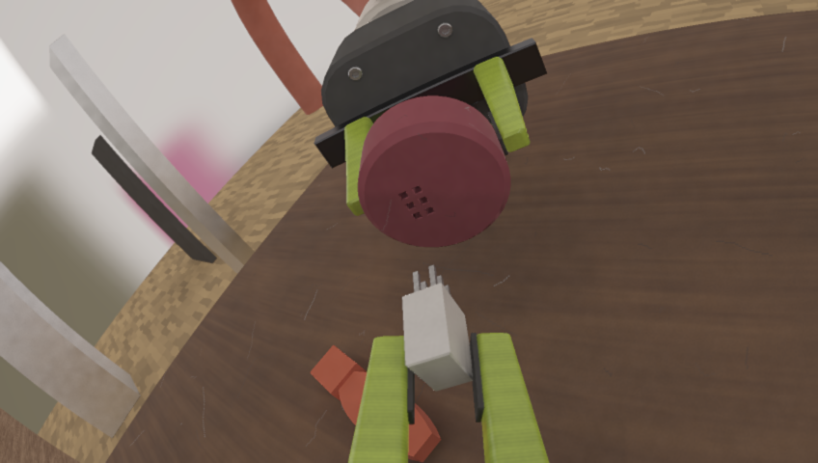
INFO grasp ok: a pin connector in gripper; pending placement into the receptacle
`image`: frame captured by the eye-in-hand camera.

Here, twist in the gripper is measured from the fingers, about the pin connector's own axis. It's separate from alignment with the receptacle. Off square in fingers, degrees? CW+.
-25°

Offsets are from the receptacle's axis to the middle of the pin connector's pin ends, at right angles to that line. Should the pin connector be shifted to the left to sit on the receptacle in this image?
Yes

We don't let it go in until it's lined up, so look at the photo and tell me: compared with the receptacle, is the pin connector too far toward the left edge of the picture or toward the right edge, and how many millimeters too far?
Toward the right edge, 2.2 mm

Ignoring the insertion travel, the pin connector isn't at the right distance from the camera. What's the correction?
Bring it closer to the camera.

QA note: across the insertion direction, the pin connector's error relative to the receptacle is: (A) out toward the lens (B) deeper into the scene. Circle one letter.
B

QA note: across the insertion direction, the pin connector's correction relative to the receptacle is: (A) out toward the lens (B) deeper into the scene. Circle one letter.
A

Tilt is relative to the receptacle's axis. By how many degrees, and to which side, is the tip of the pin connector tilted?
2° to the left
